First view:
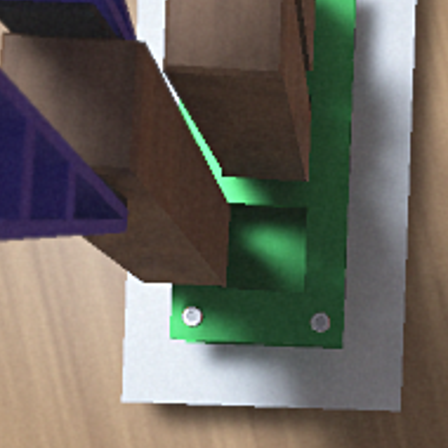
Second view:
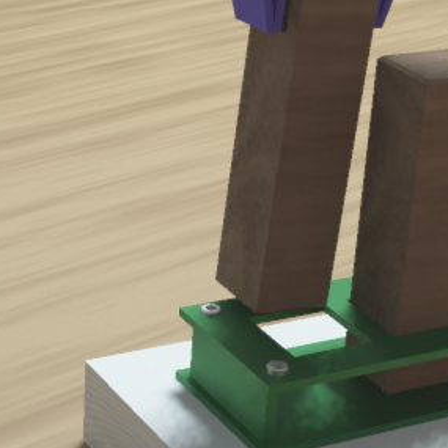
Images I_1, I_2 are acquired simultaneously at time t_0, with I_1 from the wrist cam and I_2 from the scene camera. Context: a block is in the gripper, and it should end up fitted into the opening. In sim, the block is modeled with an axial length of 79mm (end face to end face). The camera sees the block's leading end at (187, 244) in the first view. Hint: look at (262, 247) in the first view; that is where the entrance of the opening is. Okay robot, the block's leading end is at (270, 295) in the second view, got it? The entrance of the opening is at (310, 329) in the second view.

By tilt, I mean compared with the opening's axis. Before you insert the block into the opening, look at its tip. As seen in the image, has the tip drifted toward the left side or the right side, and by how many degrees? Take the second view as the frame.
The left side, 3 degrees
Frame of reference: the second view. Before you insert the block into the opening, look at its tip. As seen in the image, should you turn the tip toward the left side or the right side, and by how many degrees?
The right side, 3 degrees
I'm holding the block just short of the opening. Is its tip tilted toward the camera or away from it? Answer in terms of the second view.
Toward the camera.
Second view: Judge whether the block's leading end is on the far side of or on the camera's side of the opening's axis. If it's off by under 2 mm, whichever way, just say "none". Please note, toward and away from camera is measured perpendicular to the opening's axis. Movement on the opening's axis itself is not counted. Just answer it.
far side
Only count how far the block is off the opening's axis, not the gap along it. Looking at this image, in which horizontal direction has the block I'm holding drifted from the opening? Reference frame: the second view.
To the left.
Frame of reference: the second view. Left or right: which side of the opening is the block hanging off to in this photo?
left
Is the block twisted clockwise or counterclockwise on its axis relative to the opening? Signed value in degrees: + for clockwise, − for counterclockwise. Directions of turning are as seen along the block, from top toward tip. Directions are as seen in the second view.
0
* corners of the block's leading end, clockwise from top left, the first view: (151, 206), (226, 210), (222, 283), (147, 279)
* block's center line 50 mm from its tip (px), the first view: (126, 172)
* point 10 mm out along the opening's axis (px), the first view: (257, 239)
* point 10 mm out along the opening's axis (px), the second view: (314, 290)
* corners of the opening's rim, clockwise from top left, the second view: (248, 317), (324, 303), (372, 341), (295, 356)
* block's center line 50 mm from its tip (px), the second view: (300, 96)
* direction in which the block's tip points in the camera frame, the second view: [-0.13, 0.90, 0.42]
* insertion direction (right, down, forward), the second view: [-0.07, 0.89, 0.46]
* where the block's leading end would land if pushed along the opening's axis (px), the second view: (270, 298)
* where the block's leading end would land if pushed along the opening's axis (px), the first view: (187, 245)
